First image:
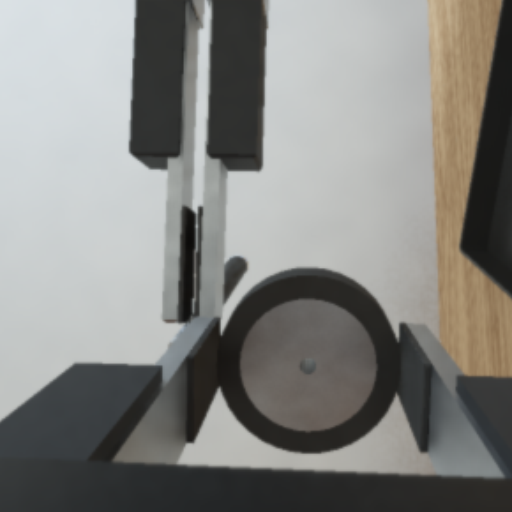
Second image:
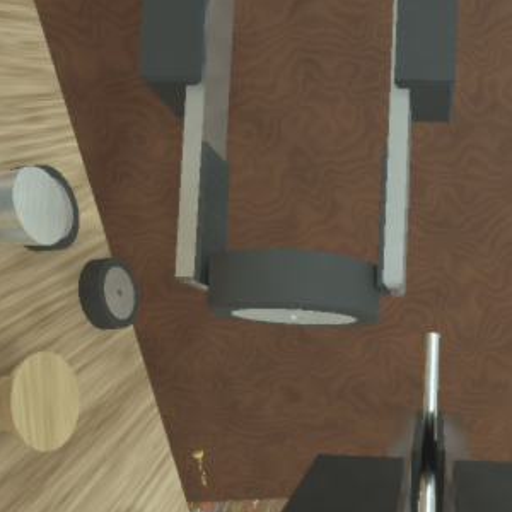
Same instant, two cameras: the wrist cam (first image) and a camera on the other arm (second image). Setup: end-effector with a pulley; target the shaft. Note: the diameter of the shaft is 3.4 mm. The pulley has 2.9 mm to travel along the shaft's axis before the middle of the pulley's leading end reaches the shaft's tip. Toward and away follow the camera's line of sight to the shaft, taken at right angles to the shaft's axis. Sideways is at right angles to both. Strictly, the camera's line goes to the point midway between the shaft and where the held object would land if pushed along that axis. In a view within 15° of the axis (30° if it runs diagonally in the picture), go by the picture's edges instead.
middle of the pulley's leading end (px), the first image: (308, 350)
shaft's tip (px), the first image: (173, 347)
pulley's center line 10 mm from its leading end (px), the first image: (308, 362)
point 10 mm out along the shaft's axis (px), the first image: (164, 358)
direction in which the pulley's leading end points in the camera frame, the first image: [0.05, -0.13, 0.99]
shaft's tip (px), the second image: (432, 333)
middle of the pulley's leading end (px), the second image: (295, 317)
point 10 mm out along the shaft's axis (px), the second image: (433, 294)
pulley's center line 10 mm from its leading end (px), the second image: (297, 278)
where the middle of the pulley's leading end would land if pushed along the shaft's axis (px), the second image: (294, 328)
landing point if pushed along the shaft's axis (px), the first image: (308, 347)
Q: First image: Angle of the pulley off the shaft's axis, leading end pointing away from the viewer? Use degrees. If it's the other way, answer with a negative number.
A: 0
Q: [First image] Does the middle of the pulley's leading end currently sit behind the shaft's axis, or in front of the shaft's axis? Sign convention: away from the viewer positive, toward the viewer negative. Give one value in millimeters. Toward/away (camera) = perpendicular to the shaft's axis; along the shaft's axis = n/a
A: -13.5
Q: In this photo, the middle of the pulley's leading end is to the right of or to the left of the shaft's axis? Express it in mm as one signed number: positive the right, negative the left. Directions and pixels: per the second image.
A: -34.9
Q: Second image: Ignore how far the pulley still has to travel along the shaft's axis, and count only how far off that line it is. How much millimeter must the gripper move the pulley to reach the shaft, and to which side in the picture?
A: 34.9 mm to the right
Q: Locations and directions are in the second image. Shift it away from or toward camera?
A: Toward
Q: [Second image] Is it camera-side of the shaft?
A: No.
